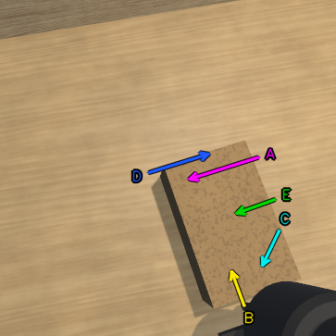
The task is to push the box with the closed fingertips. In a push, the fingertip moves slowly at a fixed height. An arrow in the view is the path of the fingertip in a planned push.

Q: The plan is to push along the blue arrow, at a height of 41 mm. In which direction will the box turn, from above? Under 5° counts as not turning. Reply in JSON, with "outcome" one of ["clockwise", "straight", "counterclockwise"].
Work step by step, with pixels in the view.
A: The push goes from (149, 172) to (208, 154).
In the view, it goes mostly right.
The center of mass is at (223, 222). Projected to the push's height, it's at (228, 220).
The push's line passes above the center of mass.
Pushing right, above the center of mass, turns it clockwise.
Answer: {"outcome": "clockwise"}
